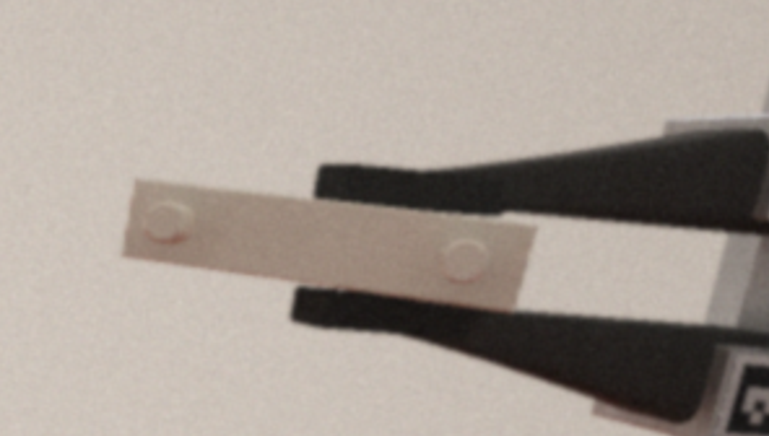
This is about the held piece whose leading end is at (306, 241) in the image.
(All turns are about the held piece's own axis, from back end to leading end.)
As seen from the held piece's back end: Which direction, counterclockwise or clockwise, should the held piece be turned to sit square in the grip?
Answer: Clockwise
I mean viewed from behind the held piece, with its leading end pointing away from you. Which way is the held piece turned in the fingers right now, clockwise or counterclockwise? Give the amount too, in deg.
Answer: Counterclockwise, 2 deg
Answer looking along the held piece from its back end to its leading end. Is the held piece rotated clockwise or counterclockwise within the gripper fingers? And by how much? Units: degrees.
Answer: Counterclockwise, 2 deg
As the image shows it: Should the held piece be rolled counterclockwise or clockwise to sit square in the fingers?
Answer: Counterclockwise
